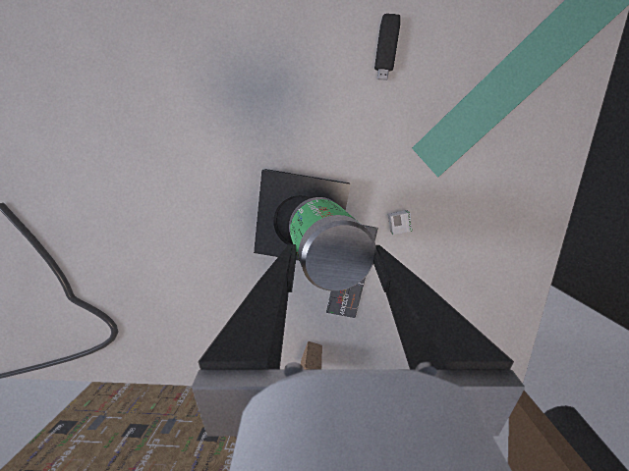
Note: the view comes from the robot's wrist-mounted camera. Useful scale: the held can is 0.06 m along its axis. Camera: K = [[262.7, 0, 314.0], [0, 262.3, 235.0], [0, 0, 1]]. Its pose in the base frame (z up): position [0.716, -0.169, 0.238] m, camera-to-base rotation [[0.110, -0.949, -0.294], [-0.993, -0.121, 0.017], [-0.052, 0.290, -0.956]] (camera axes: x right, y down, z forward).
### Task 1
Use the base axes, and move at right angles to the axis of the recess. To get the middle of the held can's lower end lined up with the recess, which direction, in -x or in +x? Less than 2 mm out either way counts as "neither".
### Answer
-x
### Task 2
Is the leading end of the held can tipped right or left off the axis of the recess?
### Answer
Left
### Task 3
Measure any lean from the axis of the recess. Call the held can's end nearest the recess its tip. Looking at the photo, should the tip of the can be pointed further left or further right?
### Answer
It should be pointed further right.
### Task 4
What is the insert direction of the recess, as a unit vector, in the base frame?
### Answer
[0.00, 0.00, -1.00]
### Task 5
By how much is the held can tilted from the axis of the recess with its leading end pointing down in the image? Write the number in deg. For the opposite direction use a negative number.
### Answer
-4
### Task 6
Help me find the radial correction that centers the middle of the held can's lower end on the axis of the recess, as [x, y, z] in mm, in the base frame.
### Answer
[-8.2, 14.9, 0.0]
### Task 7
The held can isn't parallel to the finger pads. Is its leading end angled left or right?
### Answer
Left
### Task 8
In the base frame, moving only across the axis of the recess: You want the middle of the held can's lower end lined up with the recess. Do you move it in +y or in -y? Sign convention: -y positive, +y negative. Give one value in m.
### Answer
-0.0149
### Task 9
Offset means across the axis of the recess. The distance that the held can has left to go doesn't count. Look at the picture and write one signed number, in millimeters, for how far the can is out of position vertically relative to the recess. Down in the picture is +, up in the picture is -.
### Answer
-6.5 mm
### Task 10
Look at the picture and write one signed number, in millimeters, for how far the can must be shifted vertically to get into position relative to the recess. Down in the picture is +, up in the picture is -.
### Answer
+6.5 mm
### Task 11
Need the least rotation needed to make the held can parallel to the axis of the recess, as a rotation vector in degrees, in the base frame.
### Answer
[-15, 2, 0]
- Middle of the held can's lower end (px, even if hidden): (317, 224)
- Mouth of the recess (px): (300, 222)
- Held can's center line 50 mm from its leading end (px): (335, 251)
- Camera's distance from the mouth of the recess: 23.1 cm
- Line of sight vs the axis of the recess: 15°
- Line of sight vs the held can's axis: 22°
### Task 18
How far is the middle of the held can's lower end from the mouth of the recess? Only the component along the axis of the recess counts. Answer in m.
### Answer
Unclear at this size: roughly 0.0120 to 0.0370 m. A closer look would help.
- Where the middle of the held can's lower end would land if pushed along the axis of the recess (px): (318, 215)
